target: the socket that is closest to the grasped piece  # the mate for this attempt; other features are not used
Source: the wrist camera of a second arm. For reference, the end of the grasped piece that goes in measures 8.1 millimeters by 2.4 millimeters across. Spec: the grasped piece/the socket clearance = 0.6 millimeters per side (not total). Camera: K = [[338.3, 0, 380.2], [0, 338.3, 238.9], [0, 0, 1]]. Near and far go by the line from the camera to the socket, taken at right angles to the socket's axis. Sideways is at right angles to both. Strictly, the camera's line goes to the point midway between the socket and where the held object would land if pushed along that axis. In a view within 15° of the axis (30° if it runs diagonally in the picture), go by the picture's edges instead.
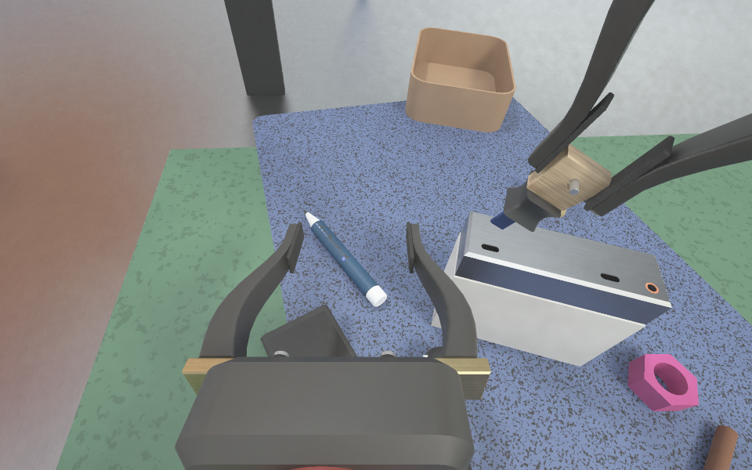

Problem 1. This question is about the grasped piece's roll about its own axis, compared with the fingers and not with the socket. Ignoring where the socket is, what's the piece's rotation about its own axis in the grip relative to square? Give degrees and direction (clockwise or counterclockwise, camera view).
17.9° counterclockwise

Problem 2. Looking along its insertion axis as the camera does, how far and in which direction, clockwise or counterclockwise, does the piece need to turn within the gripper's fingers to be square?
It needs to turn 17.9° clockwise in the fingers.

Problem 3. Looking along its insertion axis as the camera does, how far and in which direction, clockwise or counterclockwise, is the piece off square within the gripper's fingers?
It's 17.9° counterclockwise off square in the fingers.

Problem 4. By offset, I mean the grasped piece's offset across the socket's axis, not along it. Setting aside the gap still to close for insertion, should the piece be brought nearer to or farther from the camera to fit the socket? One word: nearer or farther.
farther

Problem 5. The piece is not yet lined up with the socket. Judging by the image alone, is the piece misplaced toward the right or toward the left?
Toward the left

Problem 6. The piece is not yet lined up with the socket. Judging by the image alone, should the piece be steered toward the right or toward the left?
Toward the right

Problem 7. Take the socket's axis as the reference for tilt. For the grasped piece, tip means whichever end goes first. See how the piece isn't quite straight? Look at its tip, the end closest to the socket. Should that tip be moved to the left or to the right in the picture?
Right

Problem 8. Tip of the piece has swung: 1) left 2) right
1

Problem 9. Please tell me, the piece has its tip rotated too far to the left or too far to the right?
Too far to the left.
